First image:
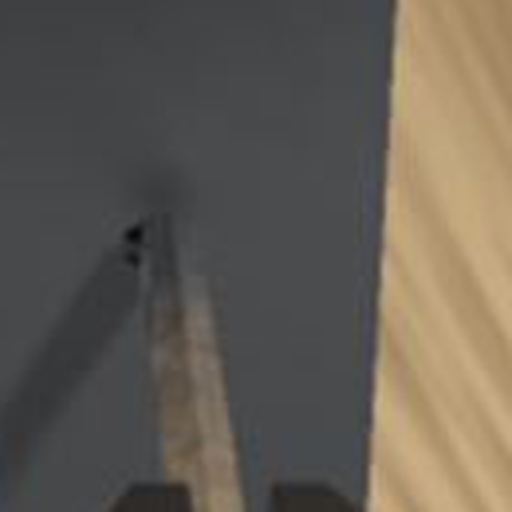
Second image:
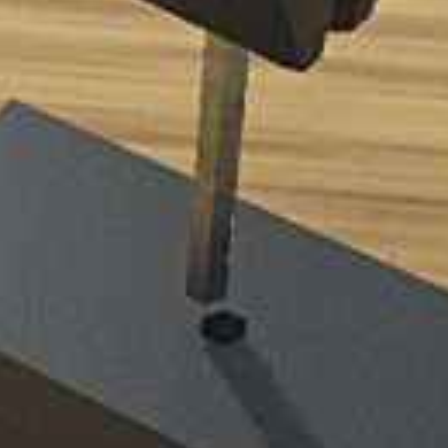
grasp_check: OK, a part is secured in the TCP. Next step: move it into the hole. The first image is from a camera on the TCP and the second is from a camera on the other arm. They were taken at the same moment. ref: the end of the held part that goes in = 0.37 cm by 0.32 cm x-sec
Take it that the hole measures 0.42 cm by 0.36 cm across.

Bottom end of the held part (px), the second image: [206, 291]
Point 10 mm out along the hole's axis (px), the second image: [232, 236]
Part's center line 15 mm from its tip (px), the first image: [189, 399]

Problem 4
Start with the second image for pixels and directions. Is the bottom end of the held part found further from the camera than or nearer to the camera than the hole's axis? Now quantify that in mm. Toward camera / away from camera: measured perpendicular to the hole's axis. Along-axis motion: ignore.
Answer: 1.7 mm further
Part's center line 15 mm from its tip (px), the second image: [219, 148]
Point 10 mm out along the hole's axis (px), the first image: [166, 345]

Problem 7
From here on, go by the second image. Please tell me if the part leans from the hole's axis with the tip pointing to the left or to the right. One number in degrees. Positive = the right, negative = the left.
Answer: 0
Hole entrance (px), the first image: [154, 244]
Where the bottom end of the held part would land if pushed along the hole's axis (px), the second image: [205, 311]
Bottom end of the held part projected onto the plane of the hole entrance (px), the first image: [165, 212]
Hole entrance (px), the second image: [223, 327]
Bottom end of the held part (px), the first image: [168, 233]
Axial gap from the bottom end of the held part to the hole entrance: 2.2 mm
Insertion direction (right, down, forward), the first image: [0.00, -0.55, 0.83]

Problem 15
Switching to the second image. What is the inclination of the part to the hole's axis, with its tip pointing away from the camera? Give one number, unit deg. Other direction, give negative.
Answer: 0
